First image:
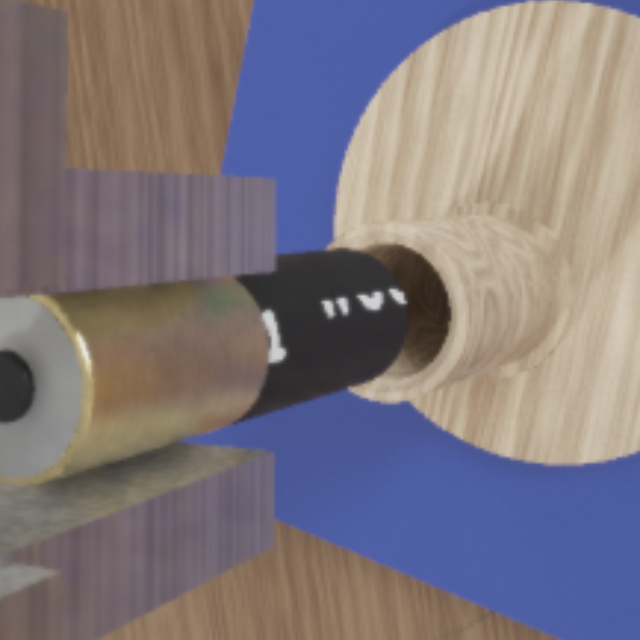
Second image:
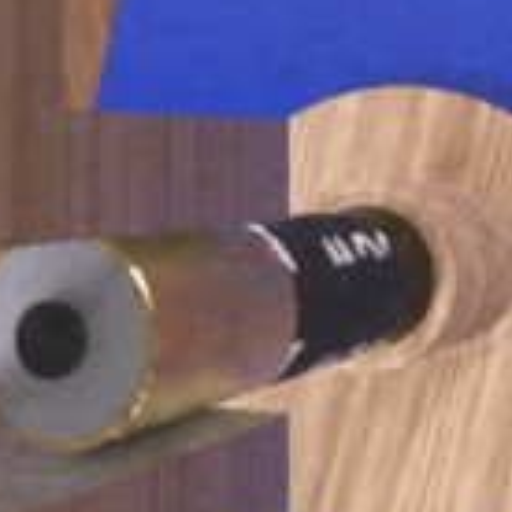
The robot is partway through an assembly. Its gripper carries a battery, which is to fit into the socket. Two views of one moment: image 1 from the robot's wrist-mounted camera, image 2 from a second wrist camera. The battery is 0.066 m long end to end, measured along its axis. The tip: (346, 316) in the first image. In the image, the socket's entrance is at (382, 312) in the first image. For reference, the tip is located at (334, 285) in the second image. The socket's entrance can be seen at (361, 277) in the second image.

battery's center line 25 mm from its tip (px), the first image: (246, 336)
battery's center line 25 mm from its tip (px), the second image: (254, 301)
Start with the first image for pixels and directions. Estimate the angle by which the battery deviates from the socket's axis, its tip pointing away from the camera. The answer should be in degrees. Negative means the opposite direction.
0
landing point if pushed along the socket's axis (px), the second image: (362, 280)
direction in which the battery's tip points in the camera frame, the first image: [0.50, 0.01, 0.87]
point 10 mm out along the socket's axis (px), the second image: (335, 282)
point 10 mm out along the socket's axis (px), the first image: (349, 318)
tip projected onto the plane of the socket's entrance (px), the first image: (381, 309)
